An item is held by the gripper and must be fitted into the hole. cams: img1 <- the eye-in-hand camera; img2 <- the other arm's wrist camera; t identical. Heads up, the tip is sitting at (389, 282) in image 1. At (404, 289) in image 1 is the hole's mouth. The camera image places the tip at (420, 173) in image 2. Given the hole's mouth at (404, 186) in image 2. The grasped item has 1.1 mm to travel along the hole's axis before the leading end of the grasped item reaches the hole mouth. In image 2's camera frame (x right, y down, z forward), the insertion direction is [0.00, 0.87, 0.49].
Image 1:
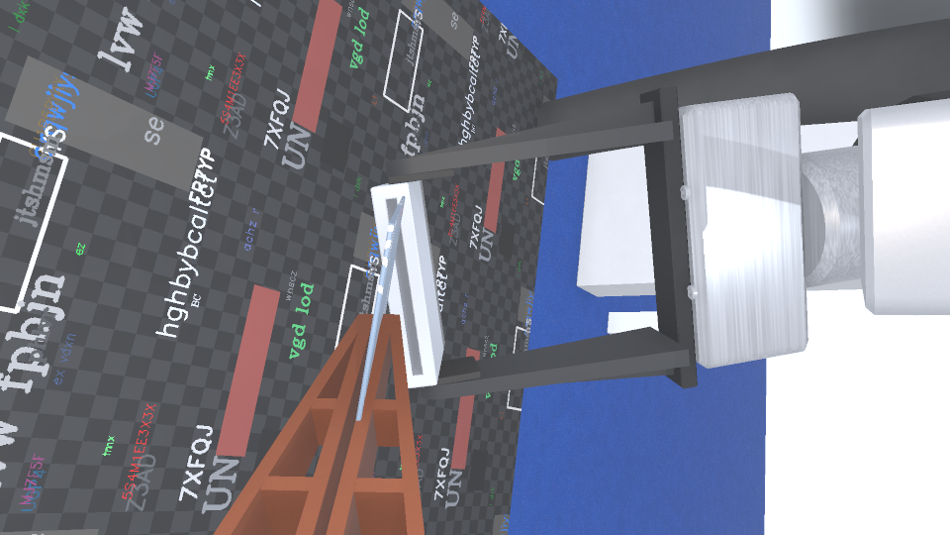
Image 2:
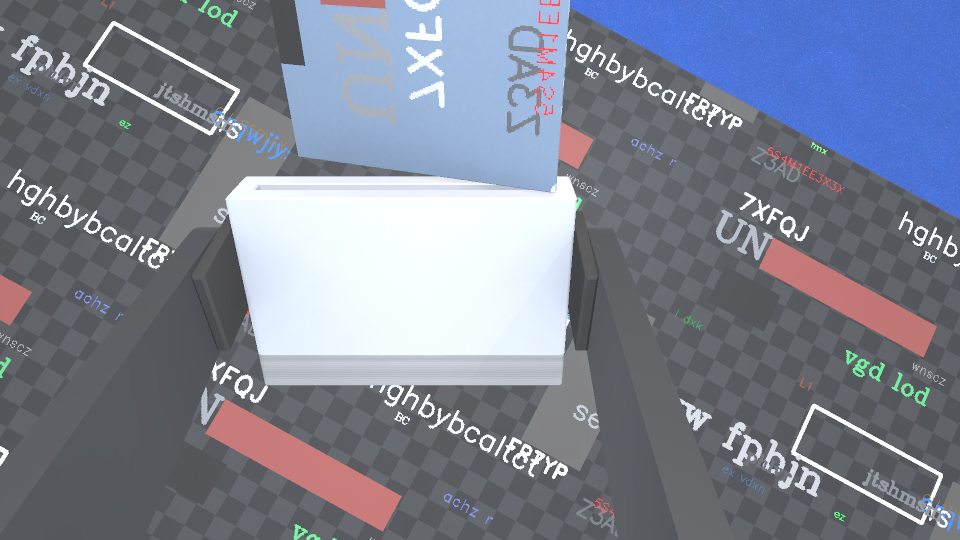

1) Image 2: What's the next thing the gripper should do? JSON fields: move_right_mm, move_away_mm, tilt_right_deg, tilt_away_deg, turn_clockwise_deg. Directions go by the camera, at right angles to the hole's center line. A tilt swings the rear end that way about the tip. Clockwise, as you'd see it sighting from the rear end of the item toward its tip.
{"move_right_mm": -3.3, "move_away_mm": -3.9, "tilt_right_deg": 1, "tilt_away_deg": 6, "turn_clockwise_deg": -18}

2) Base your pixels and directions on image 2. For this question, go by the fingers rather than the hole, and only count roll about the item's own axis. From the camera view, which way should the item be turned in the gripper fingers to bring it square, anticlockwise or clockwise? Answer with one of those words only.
anticlockwise

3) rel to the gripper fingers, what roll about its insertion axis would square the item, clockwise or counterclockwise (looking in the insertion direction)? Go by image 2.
counterclockwise
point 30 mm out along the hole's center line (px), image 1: (390, 313)
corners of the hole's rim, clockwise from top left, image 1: (385, 199), (396, 198), (422, 374), (412, 375)
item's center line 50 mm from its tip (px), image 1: (378, 324)
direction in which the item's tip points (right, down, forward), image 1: [-0.09, -0.17, 0.98]
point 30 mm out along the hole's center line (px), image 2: (393, 18)
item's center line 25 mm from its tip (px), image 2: (411, 41)
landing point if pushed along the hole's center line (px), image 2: (420, 178)
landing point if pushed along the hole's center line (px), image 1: (389, 282)

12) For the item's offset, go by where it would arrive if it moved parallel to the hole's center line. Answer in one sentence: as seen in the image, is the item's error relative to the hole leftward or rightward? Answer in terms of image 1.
Its error is leftward.

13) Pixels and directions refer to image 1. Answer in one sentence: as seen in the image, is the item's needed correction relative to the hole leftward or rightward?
Its needed correction is rightward.
